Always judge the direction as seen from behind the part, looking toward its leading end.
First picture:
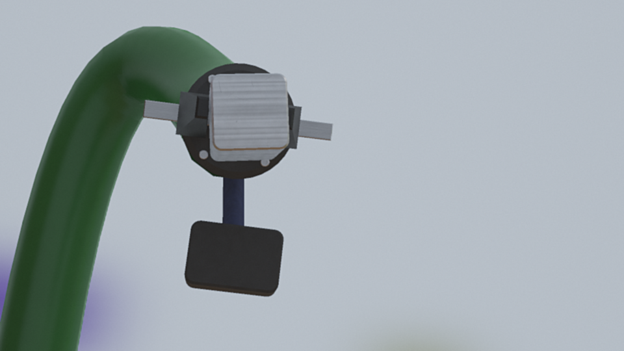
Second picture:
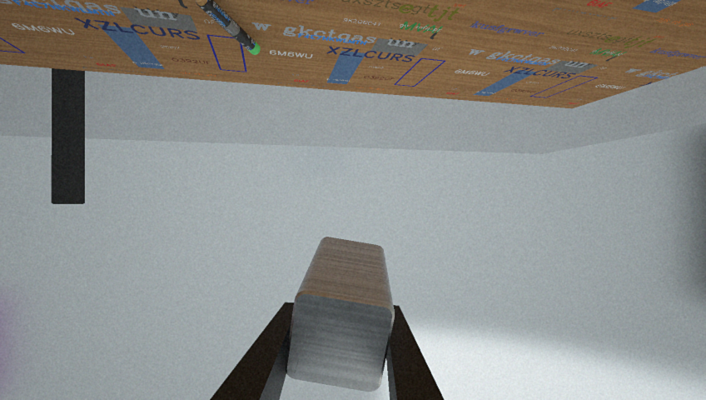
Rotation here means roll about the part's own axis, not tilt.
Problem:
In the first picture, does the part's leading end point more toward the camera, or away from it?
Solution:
toward
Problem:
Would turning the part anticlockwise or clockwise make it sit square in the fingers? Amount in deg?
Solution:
anticlockwise, 9 degrees
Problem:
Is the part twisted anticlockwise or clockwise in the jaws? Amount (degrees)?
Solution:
clockwise, 9 degrees
